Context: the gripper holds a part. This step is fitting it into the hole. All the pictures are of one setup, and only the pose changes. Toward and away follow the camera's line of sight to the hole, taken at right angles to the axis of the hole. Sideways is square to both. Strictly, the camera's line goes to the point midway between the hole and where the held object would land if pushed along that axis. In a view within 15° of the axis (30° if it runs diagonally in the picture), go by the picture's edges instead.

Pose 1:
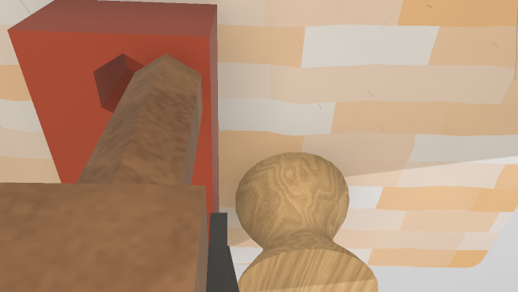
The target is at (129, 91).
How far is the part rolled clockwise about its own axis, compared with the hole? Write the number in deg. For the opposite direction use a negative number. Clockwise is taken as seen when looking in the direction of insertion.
0

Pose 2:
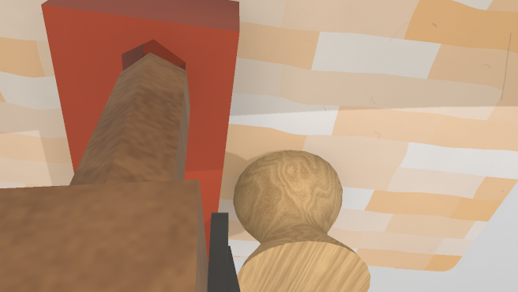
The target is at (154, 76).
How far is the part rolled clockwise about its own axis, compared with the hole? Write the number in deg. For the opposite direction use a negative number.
-8

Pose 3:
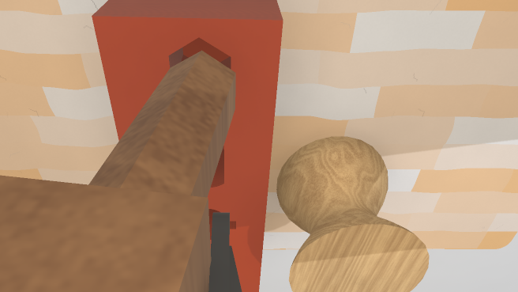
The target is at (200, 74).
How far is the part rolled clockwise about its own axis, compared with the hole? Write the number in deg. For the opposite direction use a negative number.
0
